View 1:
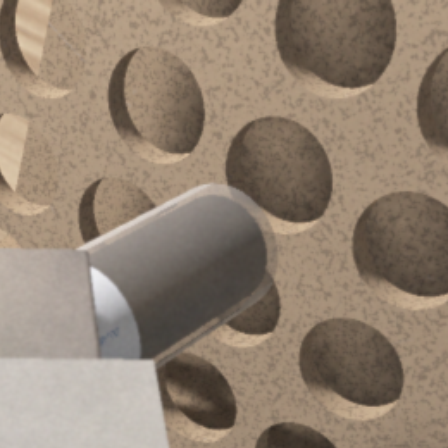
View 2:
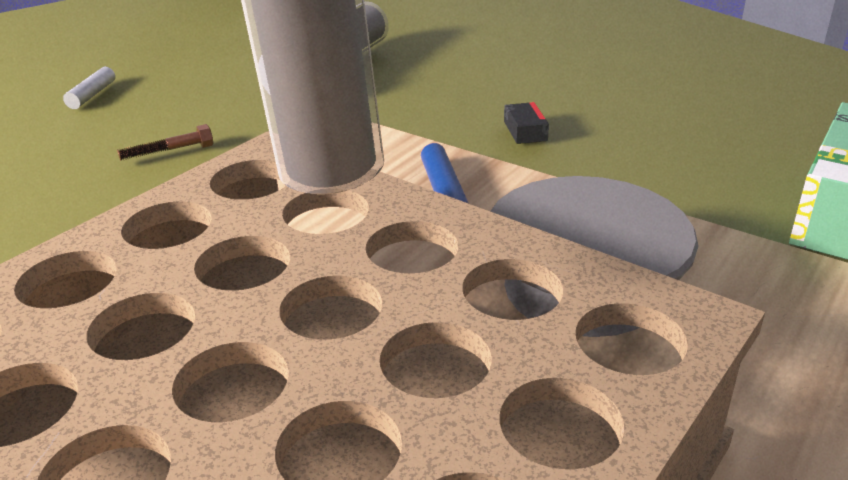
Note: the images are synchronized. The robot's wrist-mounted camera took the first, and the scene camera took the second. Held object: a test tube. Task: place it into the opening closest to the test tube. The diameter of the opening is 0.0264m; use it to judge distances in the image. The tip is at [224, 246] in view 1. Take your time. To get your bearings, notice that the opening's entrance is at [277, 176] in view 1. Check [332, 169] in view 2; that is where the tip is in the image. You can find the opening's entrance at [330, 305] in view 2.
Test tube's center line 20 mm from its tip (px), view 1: [166, 280]
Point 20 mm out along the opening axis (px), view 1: [232, 208]
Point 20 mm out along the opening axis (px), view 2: [323, 241]
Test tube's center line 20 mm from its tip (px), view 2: [319, 92]
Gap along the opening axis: 0.0361 m
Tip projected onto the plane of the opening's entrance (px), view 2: [344, 289]
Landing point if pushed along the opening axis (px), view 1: [308, 184]

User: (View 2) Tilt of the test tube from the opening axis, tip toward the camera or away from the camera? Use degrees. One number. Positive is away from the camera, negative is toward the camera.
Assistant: 0.6

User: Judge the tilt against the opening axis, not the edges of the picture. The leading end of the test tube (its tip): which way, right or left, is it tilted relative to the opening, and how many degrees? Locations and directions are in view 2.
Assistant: Right, 3.5°

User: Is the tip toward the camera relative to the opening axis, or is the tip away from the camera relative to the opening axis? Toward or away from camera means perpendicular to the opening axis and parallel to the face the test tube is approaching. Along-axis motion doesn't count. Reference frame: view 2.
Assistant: Away
